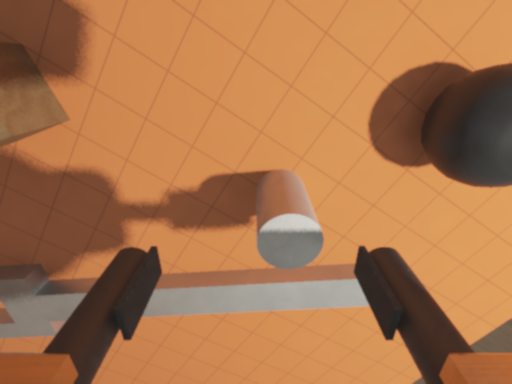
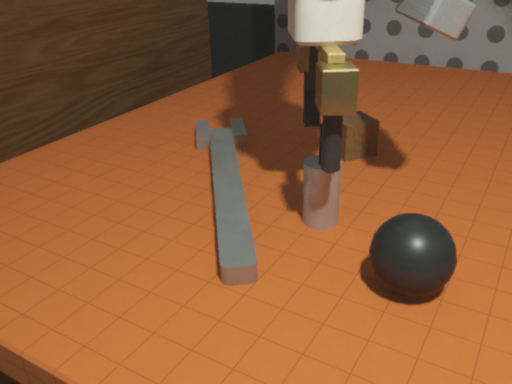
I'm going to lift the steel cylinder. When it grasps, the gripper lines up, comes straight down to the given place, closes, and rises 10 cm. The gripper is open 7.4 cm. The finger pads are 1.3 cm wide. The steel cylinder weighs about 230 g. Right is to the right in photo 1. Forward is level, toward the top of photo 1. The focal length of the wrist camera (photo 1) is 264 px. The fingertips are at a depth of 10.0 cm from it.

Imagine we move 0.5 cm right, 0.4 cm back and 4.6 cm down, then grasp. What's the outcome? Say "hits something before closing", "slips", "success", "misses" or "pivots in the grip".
success

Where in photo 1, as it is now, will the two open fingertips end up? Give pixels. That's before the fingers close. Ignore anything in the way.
(198, 209) and (334, 208)

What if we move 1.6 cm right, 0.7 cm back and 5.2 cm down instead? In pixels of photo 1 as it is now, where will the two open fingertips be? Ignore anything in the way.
(221, 208) and (351, 208)

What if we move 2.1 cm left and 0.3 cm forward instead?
(102, 251) and (300, 251)

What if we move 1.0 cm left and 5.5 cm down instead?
(174, 195) and (305, 195)

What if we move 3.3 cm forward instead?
(143, 179) and (370, 179)
